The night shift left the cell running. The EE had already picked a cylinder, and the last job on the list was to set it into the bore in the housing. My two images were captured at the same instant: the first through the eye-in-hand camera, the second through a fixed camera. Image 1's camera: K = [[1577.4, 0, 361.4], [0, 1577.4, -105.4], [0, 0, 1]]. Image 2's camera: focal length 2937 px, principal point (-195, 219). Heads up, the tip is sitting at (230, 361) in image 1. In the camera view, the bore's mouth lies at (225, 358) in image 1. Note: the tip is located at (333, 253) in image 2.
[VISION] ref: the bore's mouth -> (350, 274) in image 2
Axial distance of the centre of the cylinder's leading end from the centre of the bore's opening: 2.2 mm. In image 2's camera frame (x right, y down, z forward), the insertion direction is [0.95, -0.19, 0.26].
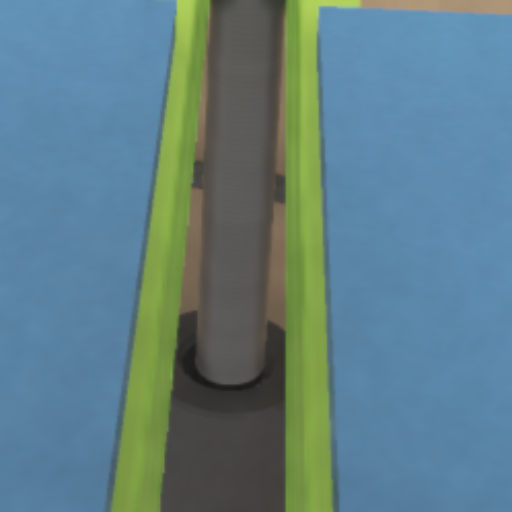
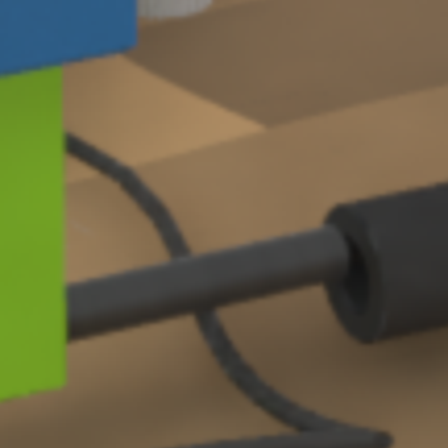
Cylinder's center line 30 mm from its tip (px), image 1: (243, 99)
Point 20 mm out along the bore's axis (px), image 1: (250, 190)
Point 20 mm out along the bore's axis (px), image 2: (198, 307)
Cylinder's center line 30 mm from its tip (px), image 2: (111, 303)
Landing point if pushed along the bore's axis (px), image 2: (349, 249)
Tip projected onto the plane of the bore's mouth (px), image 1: (227, 379)
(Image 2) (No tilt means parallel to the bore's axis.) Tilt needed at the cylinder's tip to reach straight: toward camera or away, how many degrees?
Toward, 5°
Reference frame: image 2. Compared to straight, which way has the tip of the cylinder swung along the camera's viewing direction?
Away from the camera
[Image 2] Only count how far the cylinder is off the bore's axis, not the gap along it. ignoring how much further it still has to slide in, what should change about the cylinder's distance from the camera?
make it farther
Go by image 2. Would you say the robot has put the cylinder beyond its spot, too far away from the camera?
No
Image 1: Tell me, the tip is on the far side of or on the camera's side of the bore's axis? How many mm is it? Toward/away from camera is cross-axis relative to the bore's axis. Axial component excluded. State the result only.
Camera's side, 3.2 mm
